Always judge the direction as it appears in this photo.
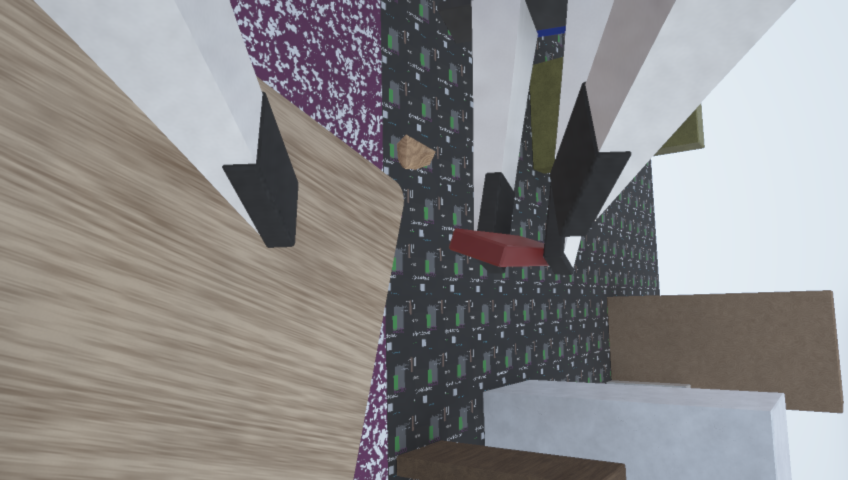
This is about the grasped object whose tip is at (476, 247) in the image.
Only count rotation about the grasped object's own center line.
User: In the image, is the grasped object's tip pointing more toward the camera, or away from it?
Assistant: toward
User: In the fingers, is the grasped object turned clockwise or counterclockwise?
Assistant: clockwise
